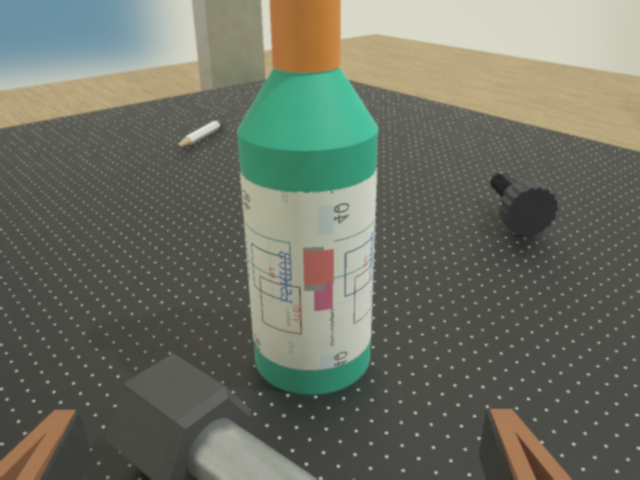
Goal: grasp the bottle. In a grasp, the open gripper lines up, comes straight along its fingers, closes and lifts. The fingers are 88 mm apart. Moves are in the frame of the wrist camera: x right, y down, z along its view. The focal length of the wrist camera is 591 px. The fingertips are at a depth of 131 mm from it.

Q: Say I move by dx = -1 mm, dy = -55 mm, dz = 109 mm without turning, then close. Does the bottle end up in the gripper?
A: No.
